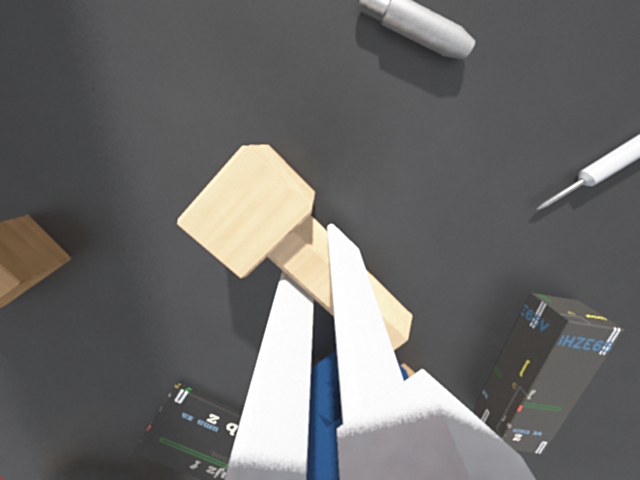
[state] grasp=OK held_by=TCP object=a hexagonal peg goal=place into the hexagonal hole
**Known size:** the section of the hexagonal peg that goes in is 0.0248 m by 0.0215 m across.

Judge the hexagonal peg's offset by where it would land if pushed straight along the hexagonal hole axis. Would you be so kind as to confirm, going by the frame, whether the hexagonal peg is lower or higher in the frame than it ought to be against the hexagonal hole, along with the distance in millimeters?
Higher, 36 mm

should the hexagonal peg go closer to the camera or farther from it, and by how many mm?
farther from the camera, 8 mm
